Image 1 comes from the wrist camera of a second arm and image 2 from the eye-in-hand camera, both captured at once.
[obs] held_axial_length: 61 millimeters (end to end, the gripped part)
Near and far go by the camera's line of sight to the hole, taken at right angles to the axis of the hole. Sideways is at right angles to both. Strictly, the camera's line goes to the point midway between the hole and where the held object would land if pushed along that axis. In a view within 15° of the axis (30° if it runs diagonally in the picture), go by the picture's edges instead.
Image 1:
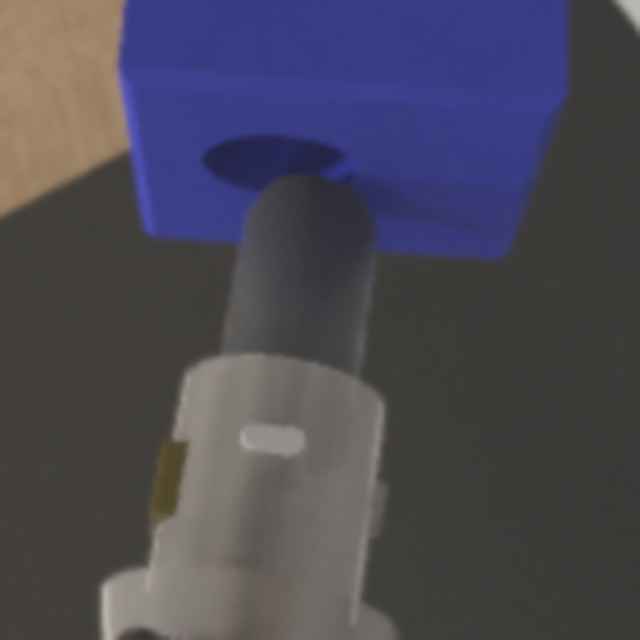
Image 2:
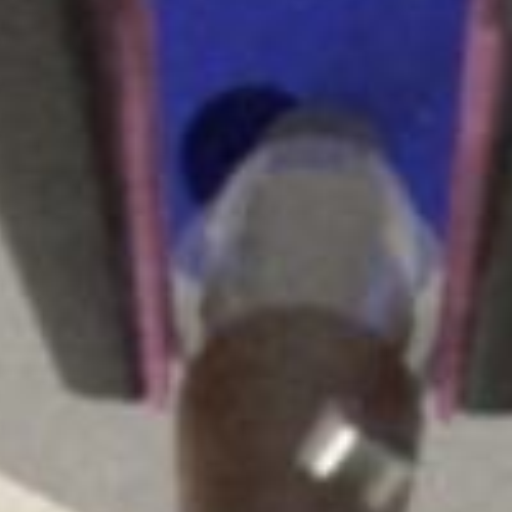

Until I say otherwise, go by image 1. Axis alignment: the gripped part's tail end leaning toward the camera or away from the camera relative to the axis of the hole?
Toward
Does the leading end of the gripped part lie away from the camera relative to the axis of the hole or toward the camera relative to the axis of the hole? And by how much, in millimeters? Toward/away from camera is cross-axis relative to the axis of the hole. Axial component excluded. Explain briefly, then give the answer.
Image 1: tip at [316, 200], hole at [279, 165]
Image 2: tip at [320, 160], hole at [251, 158]
Let g be the gap along the axis, d the offset away from image 1's camera, and s the offset to the right in image 1
s ≈ 2.3 mm
In image 1 it looks 1.9 mm out along the axis: 0.93 g + 0.37 d = 1.9
In image 2 it looks 4.1 mm across the axis (right is positive): 0.63 d + 0.78 s = 4.1
Solving: g = 0.6 mm, d = 3.7 mm
=> Away, 3.7 mm
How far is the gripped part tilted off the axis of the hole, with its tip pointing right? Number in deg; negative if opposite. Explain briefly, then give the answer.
Tip at [316, 200]
20 mm back along its center line: [265, 517]
If it were straight, that would be at [295, 532]
The difference has a component of 31.5 px left
At about 17.89 px/mm, that's 31.5 / 17.89 = 1.8 mm
Its tail end leans asin(1.8 / 20) = 5° that way, so its tip points right
=> 5
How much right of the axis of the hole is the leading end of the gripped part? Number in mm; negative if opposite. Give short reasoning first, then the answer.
Tip at [316, 200], hole at [279, 165]
Gap along the axis ≈ 0.6 mm
Pushed straight in, it lands at [317, 190]
Its miss has a component of 38.6 px right
Scale that way ≈ 16.74 px/mm
Offset = 38.6 / 16.74 = 2.3 mm
=> 2.3
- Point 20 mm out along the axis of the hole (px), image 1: [255, 505]
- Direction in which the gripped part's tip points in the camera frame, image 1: [0.14, -0.86, 0.49]
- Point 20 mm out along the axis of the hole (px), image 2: [289, 274]
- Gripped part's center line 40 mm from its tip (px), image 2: [297, 429]
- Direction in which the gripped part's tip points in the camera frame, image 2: [0.06, -0.56, 0.83]
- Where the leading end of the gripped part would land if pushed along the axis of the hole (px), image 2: [319, 156]
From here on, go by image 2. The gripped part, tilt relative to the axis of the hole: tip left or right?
Right
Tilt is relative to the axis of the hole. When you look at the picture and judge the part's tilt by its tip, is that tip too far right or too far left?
The tip is too far right.
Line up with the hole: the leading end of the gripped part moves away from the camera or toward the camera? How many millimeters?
Toward, 1.5 mm
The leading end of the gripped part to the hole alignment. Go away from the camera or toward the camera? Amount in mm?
Toward, 1.5 mm
